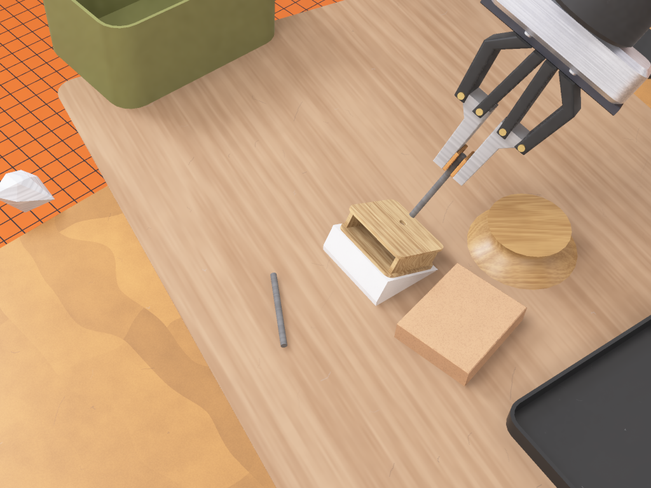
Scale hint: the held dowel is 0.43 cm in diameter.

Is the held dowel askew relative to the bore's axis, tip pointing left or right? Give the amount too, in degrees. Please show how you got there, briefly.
Tip at [411, 215]
50 mm back along its center line: [456, 163]
If it were straight, that would be at [444, 155]
The difference has a component of 14.3 px right
At about 1.55 px/mm, that's 14.3 / 1.55 = 9.2 mm
Its rear end leans asin(9.2 / 50) = 11° that way, so its tip points left
=> Left, 11°

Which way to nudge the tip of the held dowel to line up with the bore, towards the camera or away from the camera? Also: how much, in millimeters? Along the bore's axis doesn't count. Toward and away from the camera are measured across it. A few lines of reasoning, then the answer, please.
Tip at [411, 215], bore at [403, 222]
Gap along the axis ≈ 9.4 mm
Pushed straight in, it lands at [405, 226]
Its miss has a component of 1.9 px towards the camera
Scale that way ≈ 0.7 px/mm
Offset = 1.9 / 0.7 = 2.7 mm
=> Away, 2.7 mm
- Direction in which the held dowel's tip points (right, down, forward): [-0.53, 0.66, 0.54]
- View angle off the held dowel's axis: 62°
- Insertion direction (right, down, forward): [-0.37, 0.76, 0.53]
